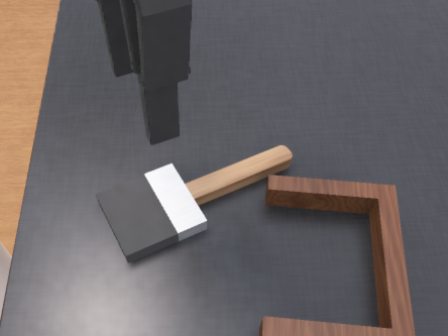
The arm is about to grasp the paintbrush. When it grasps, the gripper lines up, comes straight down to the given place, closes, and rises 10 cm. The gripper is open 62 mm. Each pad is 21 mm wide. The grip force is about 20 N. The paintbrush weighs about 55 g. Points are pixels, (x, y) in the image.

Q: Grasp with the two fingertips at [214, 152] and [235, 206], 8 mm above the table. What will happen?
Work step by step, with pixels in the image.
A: Way in: clear.
The fingers overlap it by 4 mm from their tips.
Width at the pads: 22 mm
Once gripped, the pads press on it head-on.
Weight: about 55 g
Center of mass: [181, 198], 43 mm horizontally from the middle of where it's gripped
The pads can hold that.
Answer: It's held firmly, and lifts cleanly.
